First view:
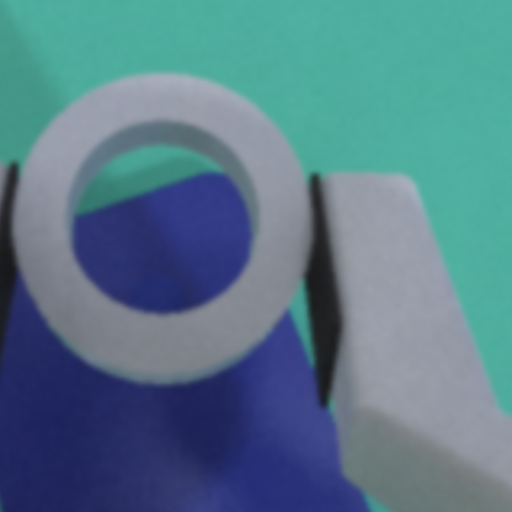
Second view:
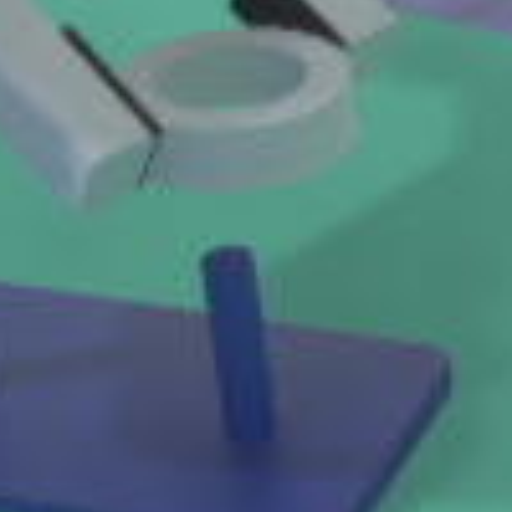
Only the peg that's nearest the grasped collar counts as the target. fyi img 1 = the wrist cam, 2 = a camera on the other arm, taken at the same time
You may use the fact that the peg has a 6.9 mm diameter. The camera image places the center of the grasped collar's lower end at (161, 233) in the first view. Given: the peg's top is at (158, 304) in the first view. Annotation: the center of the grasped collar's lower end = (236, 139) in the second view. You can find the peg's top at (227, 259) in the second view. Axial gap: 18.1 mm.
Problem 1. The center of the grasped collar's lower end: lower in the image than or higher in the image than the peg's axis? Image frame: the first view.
higher

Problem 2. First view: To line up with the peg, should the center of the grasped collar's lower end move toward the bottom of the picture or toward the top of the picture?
down
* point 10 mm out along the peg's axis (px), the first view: (163, 288)
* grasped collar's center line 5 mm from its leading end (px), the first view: (162, 221)
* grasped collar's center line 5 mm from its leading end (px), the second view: (232, 101)
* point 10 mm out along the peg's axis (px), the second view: (217, 190)
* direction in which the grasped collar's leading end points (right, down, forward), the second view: [0.05, 0.89, 0.44]
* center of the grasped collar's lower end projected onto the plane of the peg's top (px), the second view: (253, 266)
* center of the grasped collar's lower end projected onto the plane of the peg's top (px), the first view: (153, 269)

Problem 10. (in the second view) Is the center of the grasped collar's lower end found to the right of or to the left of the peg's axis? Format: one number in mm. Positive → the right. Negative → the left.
3.1

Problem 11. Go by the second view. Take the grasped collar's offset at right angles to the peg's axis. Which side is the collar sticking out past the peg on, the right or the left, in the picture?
right
